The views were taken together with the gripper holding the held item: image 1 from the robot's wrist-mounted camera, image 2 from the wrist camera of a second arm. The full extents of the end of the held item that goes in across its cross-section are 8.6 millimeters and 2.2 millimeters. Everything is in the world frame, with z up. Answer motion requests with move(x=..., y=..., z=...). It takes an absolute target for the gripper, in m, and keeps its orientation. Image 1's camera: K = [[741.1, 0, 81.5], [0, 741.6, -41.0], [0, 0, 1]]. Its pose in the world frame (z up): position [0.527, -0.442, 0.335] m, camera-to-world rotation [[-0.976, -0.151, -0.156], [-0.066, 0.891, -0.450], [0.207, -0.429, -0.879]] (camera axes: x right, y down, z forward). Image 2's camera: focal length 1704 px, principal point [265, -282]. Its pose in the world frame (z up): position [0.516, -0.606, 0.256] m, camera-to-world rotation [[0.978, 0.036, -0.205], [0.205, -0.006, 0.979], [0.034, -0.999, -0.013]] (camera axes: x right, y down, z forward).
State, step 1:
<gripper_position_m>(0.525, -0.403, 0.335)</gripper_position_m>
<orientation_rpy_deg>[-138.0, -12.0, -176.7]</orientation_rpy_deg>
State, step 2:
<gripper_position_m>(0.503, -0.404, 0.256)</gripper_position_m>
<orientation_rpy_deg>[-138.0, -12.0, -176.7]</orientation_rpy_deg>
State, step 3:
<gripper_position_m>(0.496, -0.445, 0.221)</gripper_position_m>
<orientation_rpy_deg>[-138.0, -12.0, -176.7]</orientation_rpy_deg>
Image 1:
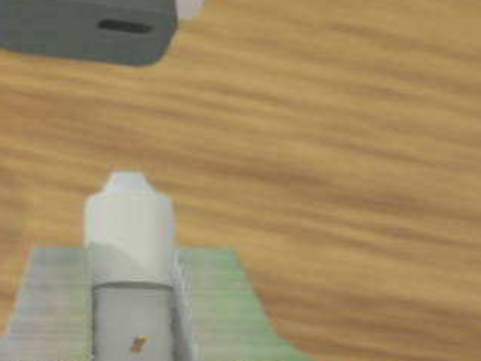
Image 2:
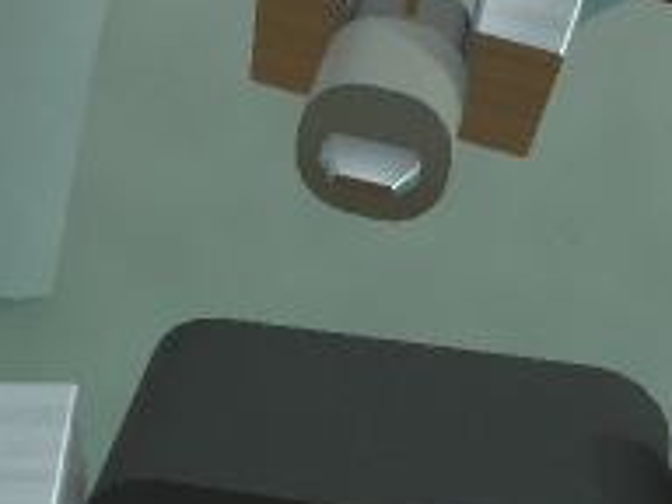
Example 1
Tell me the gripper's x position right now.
0.496
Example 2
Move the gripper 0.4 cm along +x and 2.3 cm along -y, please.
move(x=0.500, y=-0.468, z=0.221)
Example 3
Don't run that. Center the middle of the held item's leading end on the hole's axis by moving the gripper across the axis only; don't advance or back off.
move(x=0.496, y=-0.445, z=0.221)
